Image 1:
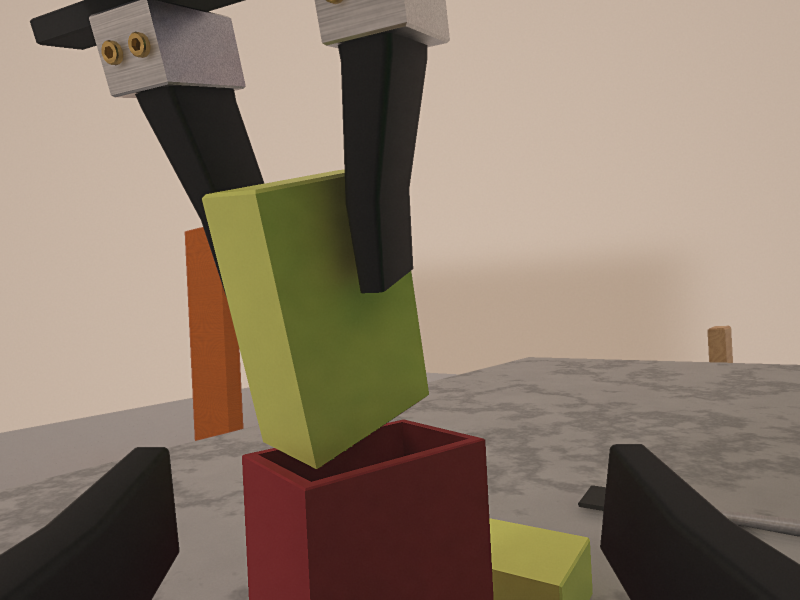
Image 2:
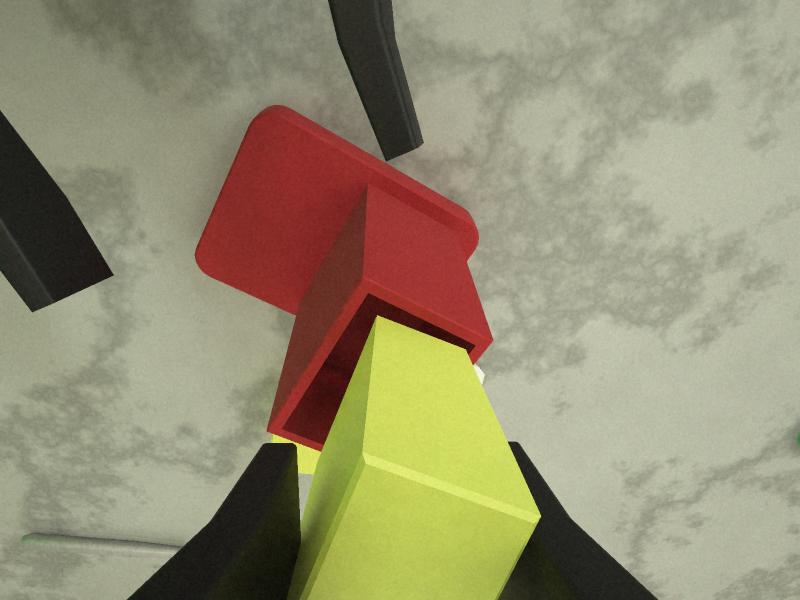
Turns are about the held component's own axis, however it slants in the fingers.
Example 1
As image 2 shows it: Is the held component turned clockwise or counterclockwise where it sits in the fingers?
clockwise
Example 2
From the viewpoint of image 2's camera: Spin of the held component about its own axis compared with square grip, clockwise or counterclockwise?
clockwise
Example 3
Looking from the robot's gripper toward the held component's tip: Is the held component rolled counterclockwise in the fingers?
no
